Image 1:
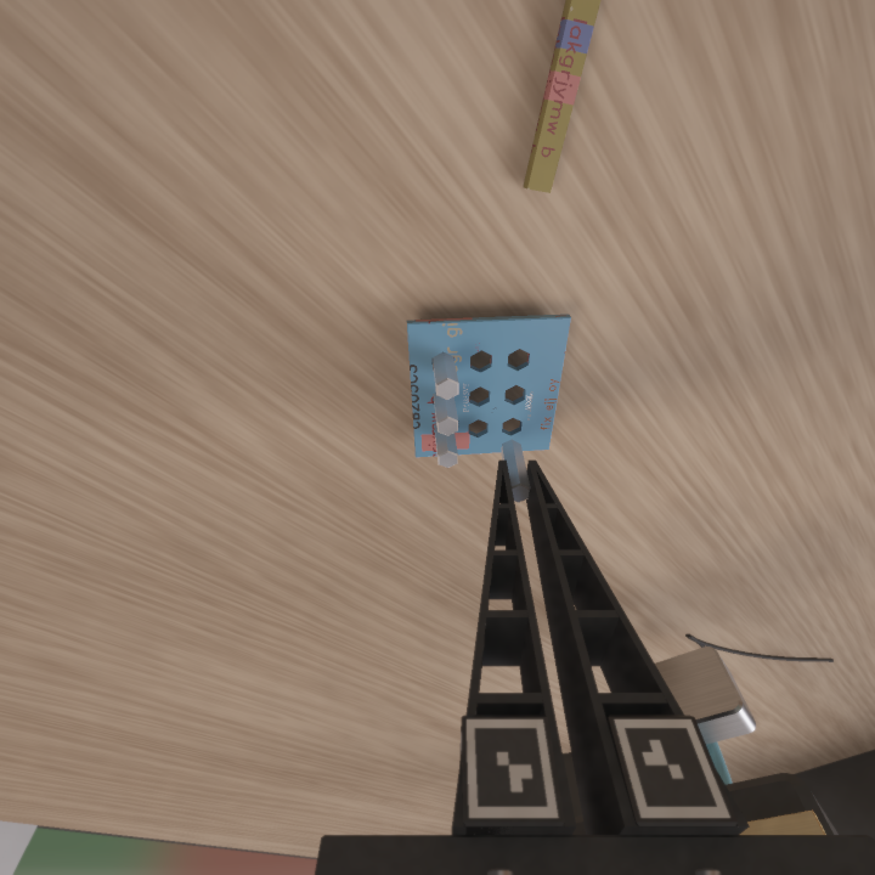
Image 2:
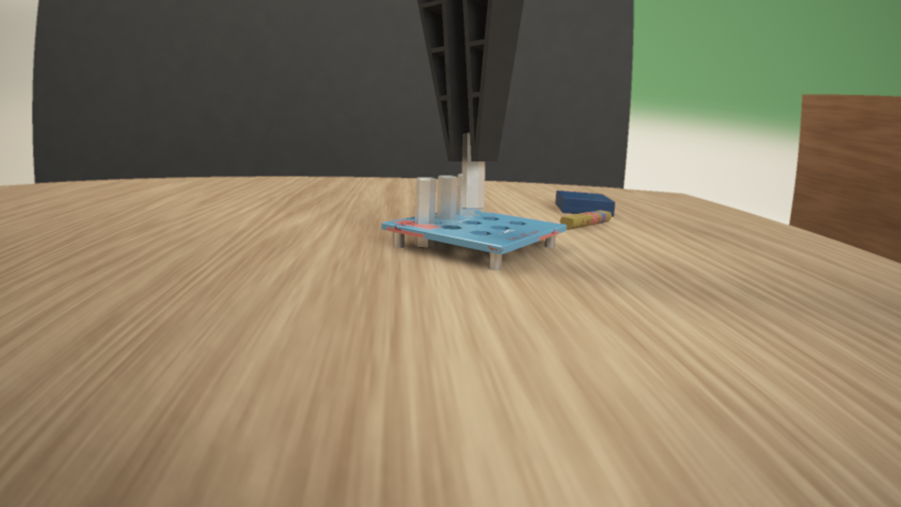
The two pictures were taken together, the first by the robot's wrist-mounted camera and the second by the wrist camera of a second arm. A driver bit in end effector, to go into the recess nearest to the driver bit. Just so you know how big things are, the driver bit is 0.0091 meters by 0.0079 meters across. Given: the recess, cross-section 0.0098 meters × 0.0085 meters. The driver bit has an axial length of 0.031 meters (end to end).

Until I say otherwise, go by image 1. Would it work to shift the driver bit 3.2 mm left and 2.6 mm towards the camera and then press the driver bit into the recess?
Not yet. That move goes the wrong way. Swing the driver bit's back end 4 degrees right and 7 degrees away from the camera, pivoting on its leading end. Shift the driver bit 3.2 mm right and 2.6 mm towards the camera. Then push it straight in.
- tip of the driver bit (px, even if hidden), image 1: (510, 447)
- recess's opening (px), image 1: (512, 426)
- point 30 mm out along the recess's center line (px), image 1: (527, 472)
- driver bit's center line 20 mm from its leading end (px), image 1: (516, 476)
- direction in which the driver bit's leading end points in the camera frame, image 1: [0.02, -0.52, 0.86]
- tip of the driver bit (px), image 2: (472, 209)
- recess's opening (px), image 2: (480, 232)
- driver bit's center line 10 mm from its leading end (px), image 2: (473, 184)
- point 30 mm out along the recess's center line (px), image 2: (484, 160)
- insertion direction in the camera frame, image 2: [-0.05, 0.97, 0.25]
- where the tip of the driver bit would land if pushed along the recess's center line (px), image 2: (471, 233)
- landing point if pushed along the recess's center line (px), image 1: (506, 433)
